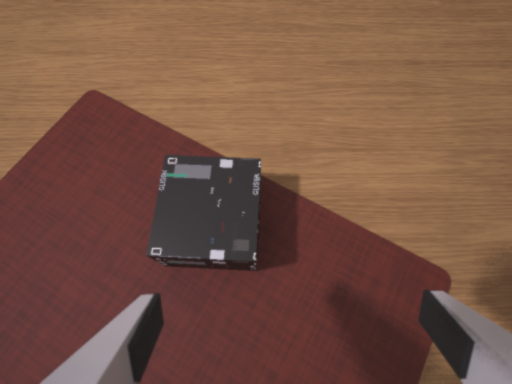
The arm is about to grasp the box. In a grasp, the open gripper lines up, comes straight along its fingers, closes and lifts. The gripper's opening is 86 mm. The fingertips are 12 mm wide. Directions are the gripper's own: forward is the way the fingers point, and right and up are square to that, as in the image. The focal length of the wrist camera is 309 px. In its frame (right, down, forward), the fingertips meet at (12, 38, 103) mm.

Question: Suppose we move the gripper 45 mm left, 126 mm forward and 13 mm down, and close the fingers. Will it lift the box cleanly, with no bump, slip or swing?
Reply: Yes
